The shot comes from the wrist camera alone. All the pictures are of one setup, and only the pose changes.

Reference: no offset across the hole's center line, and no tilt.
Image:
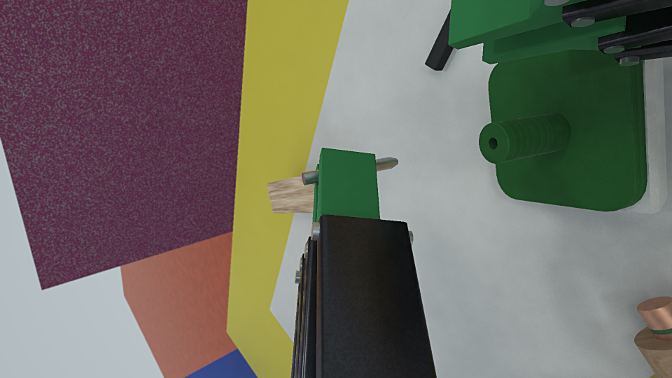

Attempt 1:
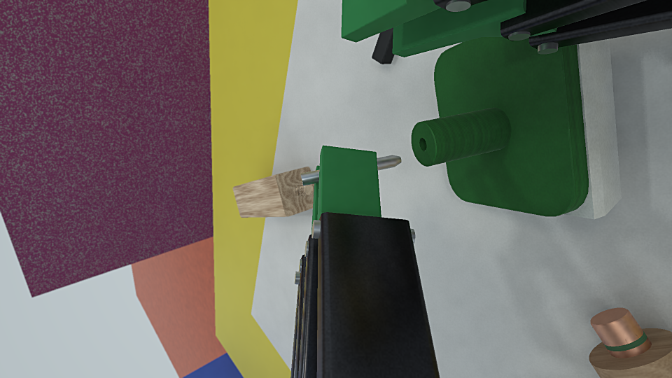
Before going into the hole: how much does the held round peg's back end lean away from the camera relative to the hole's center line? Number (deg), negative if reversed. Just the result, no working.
+10
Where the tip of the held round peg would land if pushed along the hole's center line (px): [425, 154]

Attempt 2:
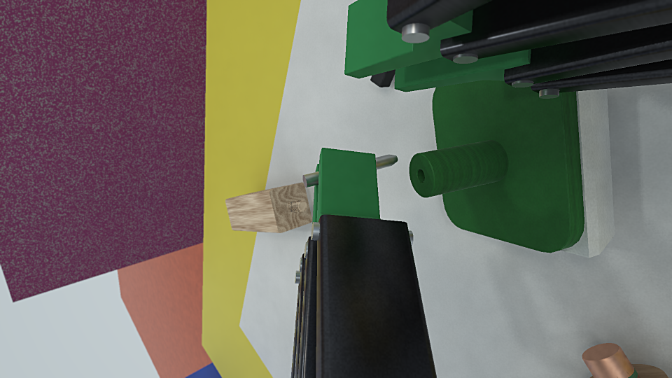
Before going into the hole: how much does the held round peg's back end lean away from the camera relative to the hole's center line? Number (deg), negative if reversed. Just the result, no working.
-1
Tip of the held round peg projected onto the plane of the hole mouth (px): [411, 155]

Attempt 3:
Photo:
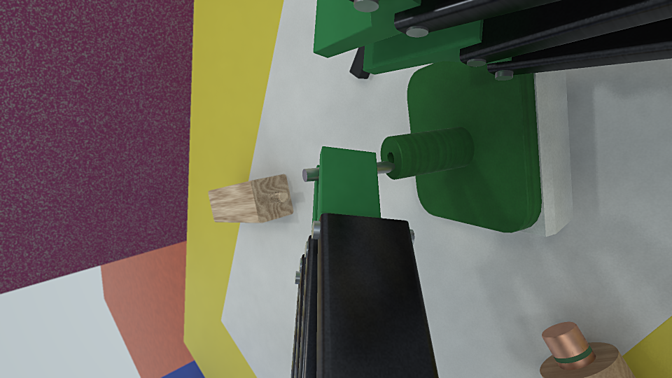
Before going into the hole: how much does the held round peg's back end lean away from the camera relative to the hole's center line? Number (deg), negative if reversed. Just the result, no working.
-6
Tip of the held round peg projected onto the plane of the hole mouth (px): [394, 166]
